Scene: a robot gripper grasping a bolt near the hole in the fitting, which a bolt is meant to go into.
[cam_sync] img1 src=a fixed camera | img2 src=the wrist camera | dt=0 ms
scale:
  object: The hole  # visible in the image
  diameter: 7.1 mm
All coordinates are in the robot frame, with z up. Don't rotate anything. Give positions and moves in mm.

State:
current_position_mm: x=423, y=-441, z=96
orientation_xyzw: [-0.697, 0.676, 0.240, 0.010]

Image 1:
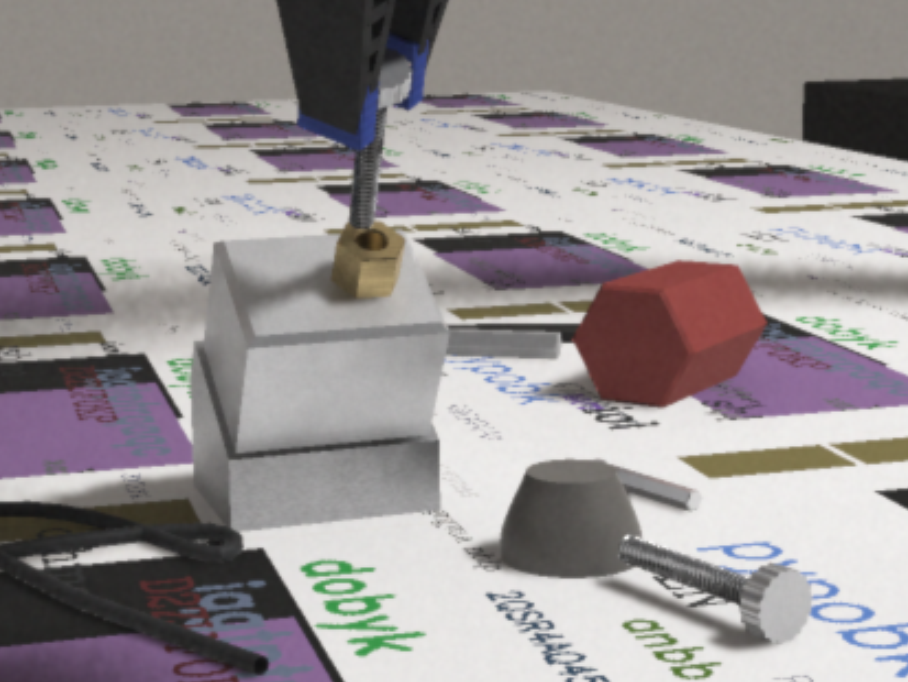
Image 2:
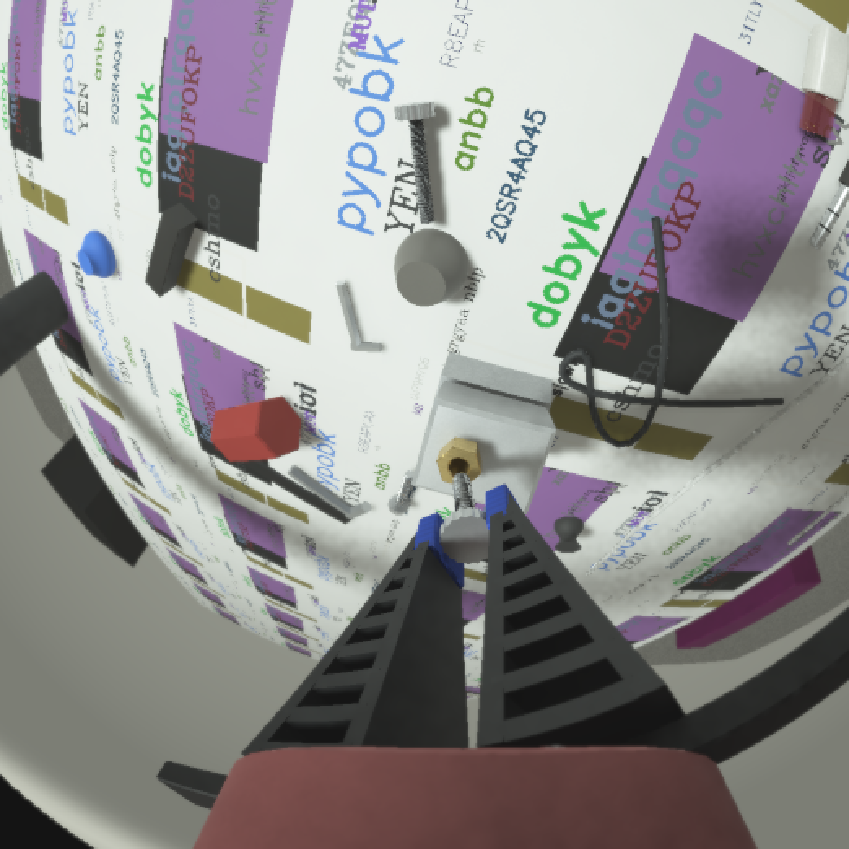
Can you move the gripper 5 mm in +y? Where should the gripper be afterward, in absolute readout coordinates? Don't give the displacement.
x=423, y=-436, z=96
